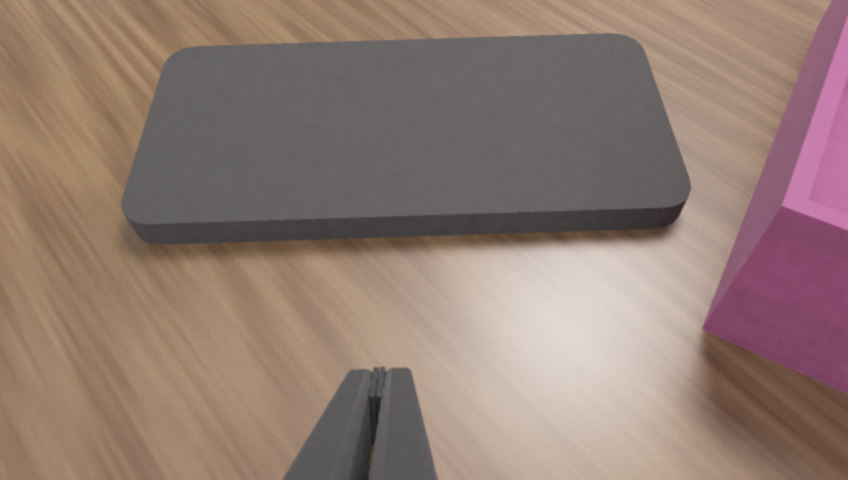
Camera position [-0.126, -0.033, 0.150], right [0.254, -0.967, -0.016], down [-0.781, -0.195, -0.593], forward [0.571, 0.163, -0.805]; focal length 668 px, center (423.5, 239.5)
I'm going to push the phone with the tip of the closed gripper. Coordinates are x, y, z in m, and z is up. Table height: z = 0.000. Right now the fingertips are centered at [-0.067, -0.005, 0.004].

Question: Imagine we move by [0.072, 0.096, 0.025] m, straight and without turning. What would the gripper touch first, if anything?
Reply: Nothing
